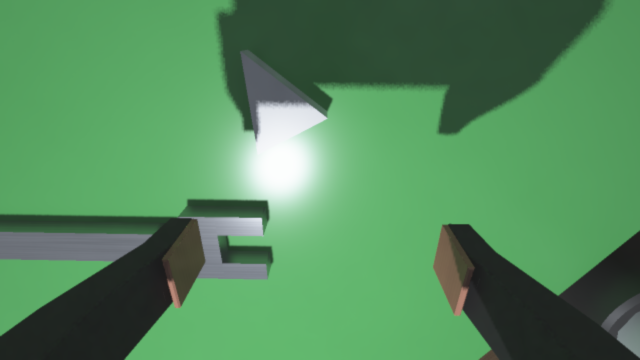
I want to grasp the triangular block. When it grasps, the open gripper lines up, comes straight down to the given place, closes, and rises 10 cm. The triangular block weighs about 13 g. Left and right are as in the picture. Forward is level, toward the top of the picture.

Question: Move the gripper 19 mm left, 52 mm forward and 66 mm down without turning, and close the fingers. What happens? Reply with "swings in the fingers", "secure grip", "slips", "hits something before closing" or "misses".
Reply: secure grip

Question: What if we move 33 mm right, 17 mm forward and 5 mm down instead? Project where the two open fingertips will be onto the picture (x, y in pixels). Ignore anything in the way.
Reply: (289, 194) and (532, 199)

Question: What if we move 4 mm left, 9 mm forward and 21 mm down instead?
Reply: (207, 193) and (413, 198)

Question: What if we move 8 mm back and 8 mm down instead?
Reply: (212, 244) and (426, 249)

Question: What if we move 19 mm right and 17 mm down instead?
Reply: (260, 217) and (469, 221)
